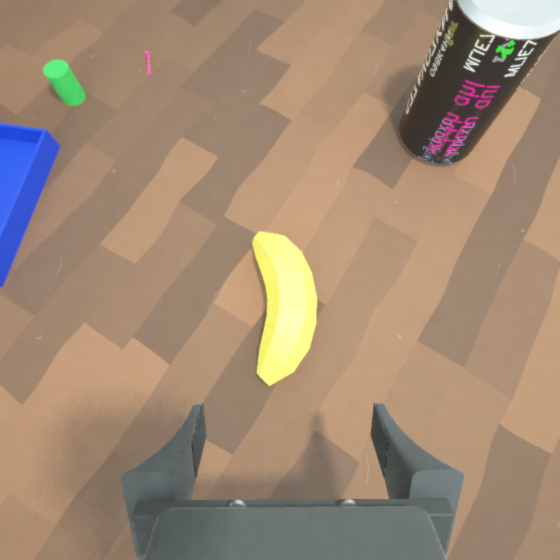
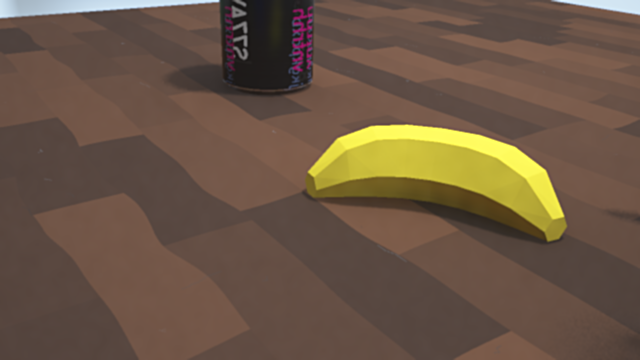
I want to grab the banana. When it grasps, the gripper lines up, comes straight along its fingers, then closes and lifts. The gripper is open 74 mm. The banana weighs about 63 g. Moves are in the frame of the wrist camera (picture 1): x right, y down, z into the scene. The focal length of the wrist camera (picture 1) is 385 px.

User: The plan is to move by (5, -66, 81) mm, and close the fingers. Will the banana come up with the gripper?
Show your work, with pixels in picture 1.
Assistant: Open fingertips: (236, 273) and (349, 273)
Their height above the table: 39 mm
Way in: clear.
Between the pads: nothing. They close 5 mm short of it.
Answer: No

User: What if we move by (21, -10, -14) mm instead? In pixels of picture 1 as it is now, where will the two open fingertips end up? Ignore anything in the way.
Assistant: (250, 407) and (433, 406)

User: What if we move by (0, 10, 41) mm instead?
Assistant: (219, 411) and (354, 410)

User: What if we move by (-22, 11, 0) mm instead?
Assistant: (154, 443) and (321, 442)

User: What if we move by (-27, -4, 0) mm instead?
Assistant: (144, 410) and (311, 409)

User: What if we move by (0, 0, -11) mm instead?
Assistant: (200, 429) and (378, 428)

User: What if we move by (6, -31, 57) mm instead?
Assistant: (233, 332) and (358, 331)

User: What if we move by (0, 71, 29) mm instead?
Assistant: (216, 536) and (358, 535)
